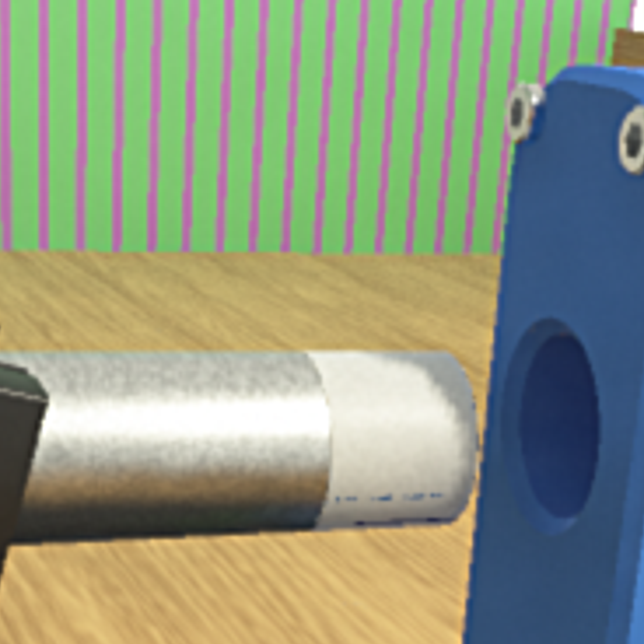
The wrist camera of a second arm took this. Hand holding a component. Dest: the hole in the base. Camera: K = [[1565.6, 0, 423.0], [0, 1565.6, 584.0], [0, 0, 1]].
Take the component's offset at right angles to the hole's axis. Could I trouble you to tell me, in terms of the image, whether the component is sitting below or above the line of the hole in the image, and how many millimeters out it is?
Below, 1 mm

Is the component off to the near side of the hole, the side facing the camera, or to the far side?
far

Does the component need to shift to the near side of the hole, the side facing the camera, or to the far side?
near
